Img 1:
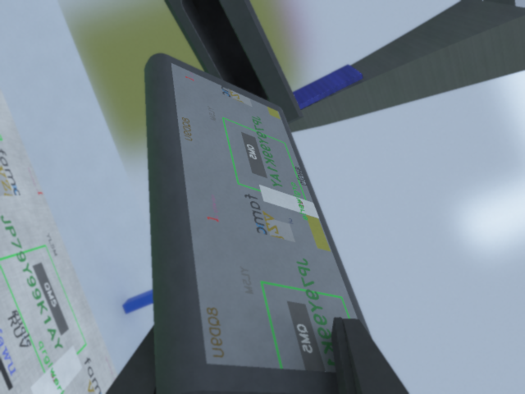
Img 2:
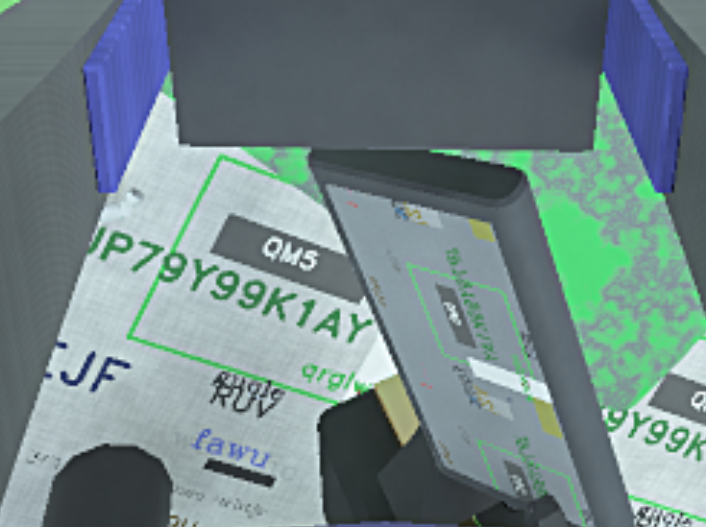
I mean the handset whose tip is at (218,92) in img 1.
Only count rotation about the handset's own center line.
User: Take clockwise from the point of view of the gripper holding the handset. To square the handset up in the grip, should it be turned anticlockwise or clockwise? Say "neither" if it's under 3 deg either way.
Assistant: Anticlockwise
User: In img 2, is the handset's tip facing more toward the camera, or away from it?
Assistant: Toward
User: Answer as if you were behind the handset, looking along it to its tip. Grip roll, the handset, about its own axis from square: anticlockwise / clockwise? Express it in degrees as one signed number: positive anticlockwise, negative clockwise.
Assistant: -33
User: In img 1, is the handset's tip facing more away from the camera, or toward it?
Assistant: Away
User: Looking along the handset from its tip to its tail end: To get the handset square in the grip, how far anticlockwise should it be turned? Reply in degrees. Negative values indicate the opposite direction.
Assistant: -33
